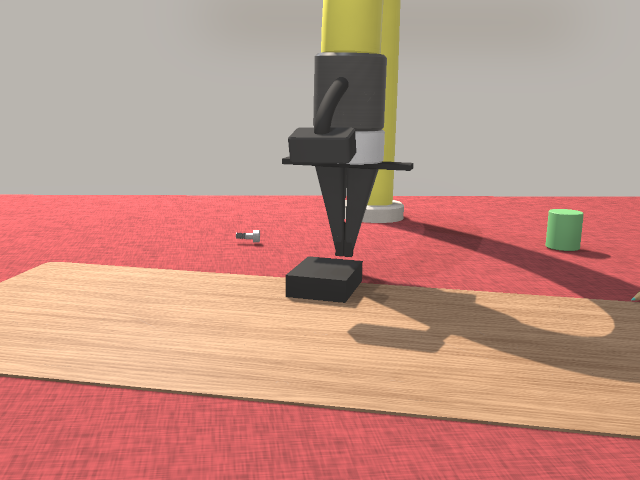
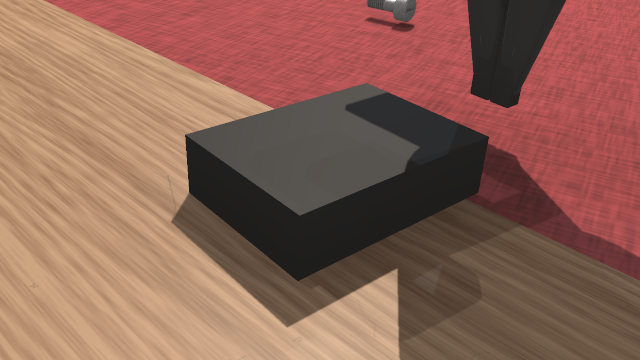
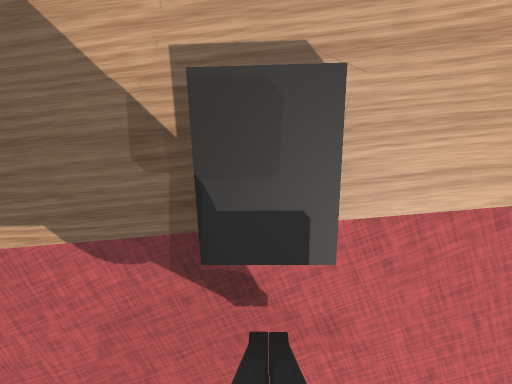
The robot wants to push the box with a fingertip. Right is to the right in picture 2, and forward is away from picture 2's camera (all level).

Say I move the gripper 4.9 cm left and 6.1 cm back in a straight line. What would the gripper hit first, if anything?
The box
